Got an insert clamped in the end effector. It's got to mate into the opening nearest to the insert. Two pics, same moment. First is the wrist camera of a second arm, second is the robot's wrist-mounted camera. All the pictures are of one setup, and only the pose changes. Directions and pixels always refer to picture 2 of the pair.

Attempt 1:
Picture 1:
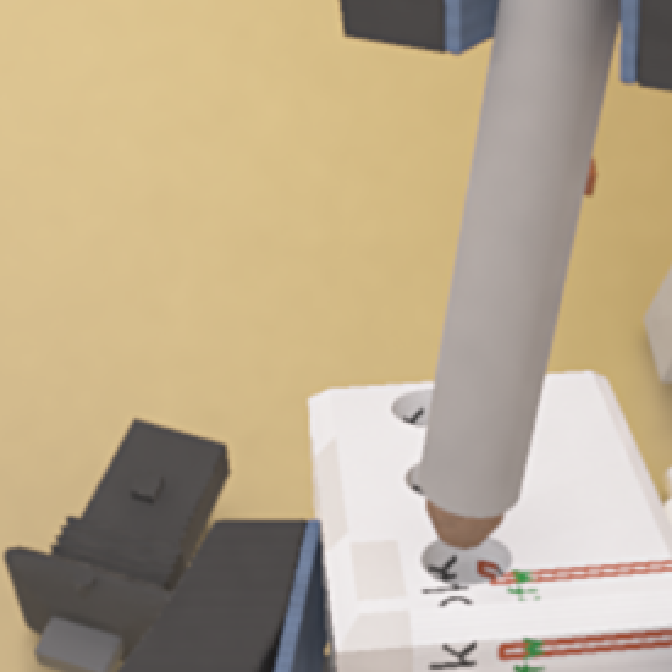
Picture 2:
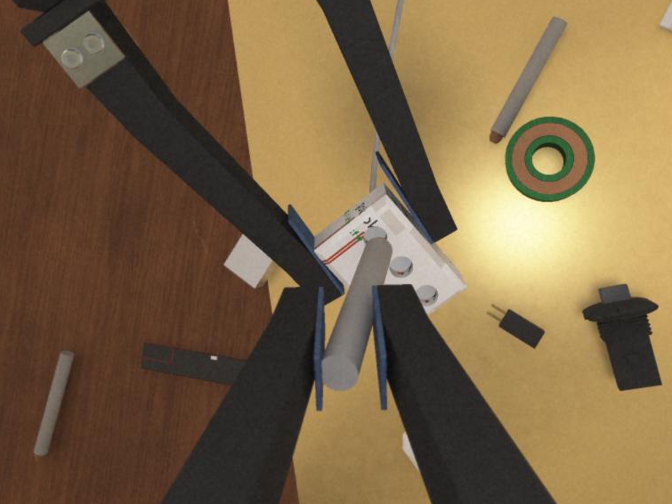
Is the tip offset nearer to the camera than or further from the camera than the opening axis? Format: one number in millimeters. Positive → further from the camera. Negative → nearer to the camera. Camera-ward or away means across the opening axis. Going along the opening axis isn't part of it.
2.1
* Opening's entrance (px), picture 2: [375, 237]
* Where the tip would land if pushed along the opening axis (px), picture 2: [380, 242]
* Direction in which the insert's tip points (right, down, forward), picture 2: [0.21, -0.29, 0.93]

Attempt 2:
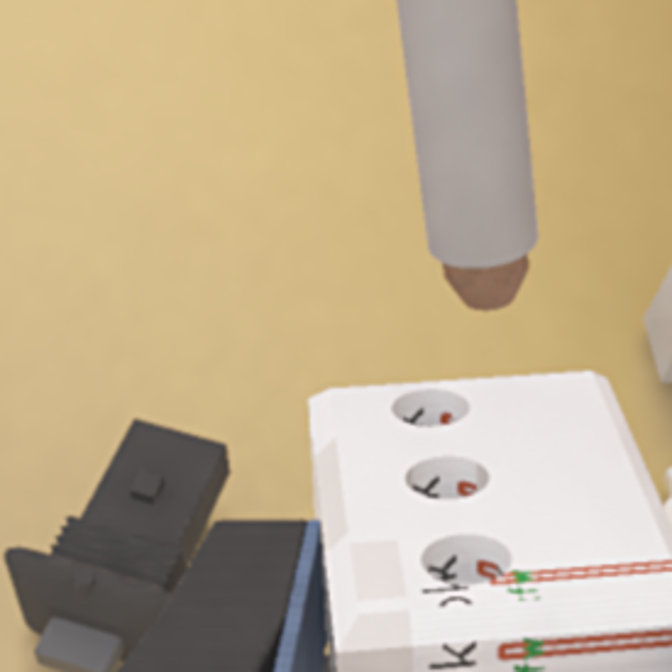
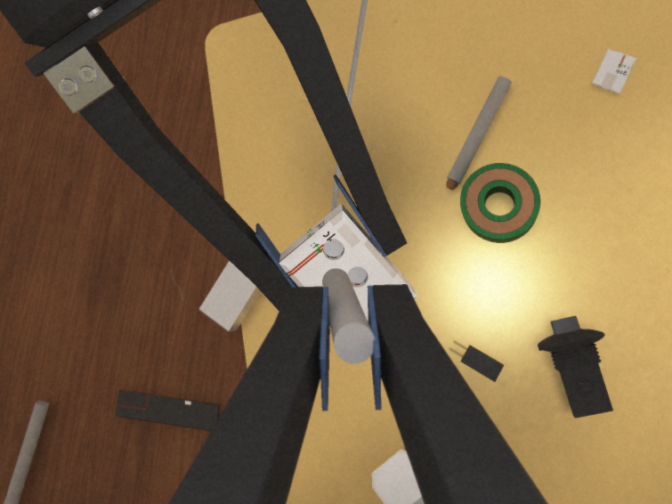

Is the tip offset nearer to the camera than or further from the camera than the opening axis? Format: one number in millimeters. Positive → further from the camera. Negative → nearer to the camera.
3.6

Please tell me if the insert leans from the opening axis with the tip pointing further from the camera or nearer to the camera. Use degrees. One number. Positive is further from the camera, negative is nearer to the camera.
7
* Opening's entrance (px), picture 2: [333, 249]
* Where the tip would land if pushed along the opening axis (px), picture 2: [333, 259]
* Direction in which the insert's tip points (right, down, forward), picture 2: [-0.03, -0.04, 1.00]

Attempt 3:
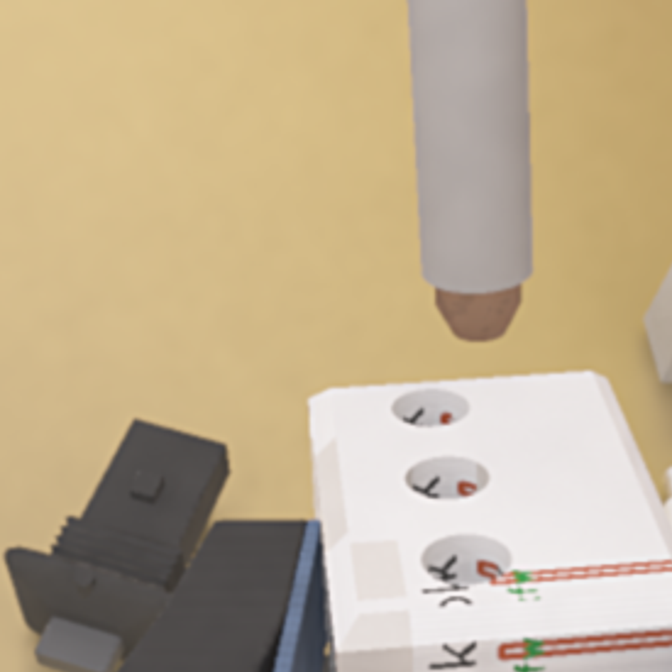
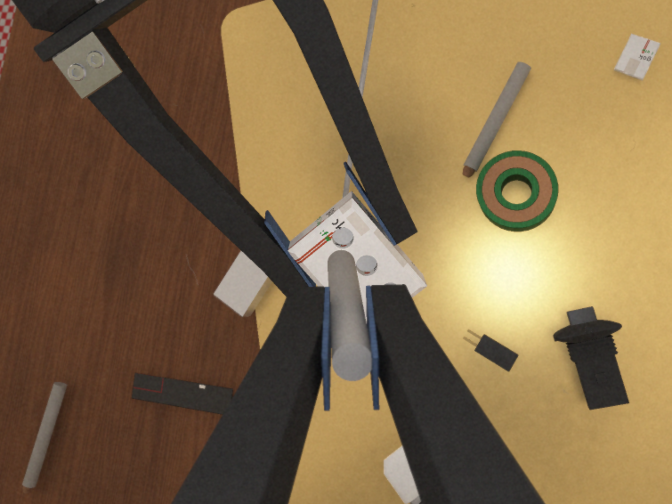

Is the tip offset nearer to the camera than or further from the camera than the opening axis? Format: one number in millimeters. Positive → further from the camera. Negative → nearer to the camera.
1.0

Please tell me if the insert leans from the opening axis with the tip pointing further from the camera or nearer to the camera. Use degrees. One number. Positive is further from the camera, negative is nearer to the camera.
0
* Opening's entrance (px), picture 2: [342, 237]
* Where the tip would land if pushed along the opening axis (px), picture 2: [340, 240]
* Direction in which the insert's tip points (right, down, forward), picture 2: [0.00, -0.19, 0.98]

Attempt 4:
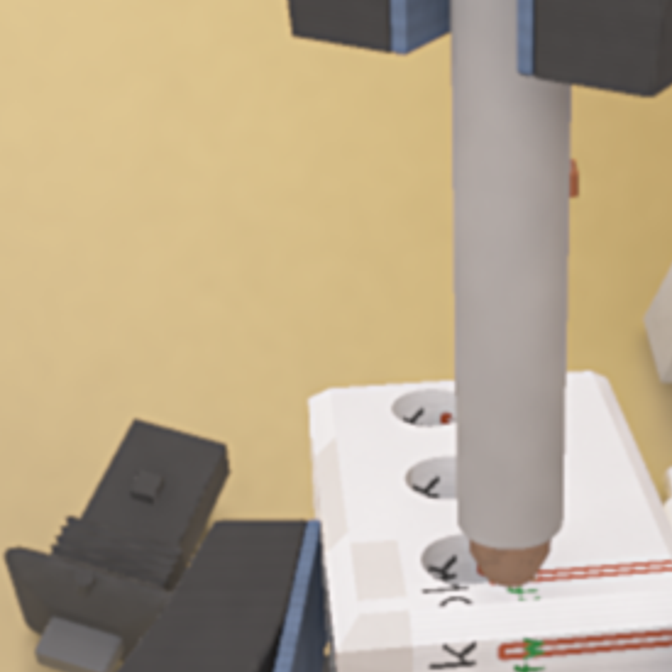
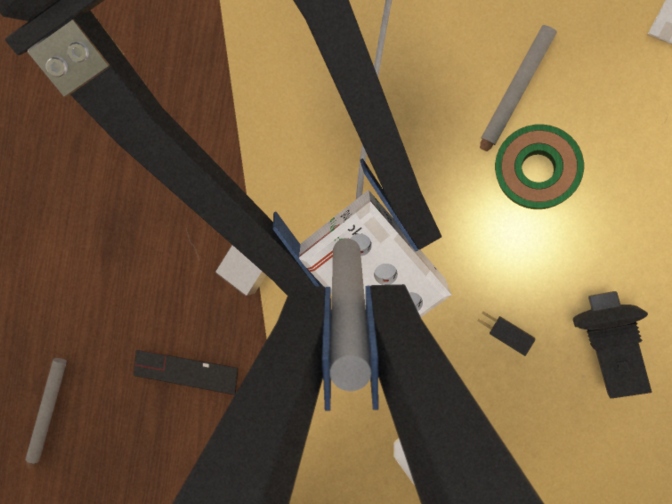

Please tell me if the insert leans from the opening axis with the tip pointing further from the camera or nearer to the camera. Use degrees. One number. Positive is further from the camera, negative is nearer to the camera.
0
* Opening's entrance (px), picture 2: [359, 245]
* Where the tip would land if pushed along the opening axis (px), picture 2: [346, 245]
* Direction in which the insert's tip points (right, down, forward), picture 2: [0.03, -0.28, 0.96]

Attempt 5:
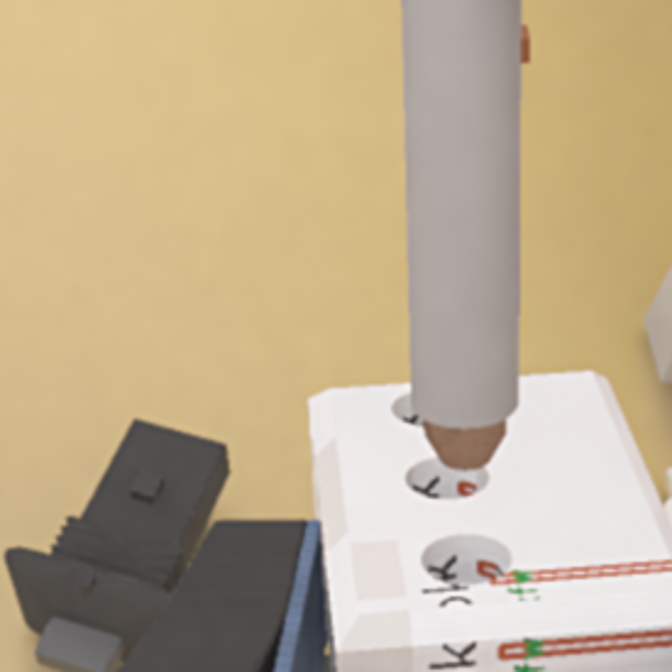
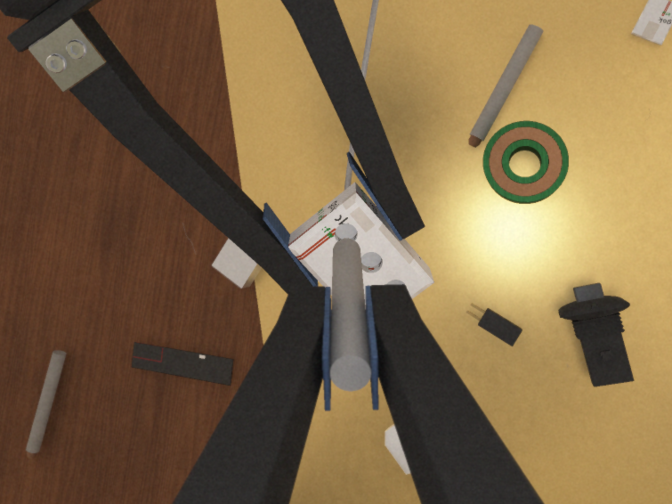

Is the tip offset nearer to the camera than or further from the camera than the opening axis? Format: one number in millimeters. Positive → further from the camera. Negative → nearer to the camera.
0.0

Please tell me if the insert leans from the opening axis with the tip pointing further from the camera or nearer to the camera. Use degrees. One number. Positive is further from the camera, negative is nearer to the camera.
0
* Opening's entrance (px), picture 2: [346, 234]
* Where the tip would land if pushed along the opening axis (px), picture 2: [346, 234]
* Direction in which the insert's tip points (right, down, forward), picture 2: [0.03, -0.28, 0.96]
